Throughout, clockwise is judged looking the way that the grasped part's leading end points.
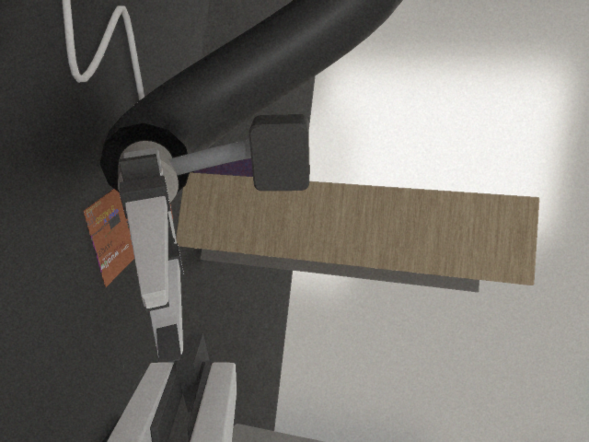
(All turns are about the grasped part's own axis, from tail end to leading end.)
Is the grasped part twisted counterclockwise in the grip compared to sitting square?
yes
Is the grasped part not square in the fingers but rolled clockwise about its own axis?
no
